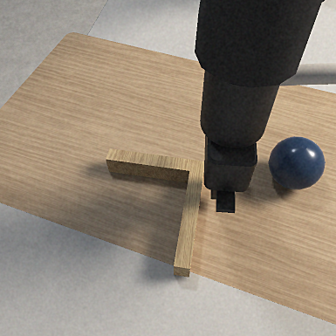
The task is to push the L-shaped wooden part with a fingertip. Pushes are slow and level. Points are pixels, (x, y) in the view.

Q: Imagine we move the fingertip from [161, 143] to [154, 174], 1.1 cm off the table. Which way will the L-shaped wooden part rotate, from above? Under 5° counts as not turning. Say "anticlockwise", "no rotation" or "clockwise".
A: anticlockwise
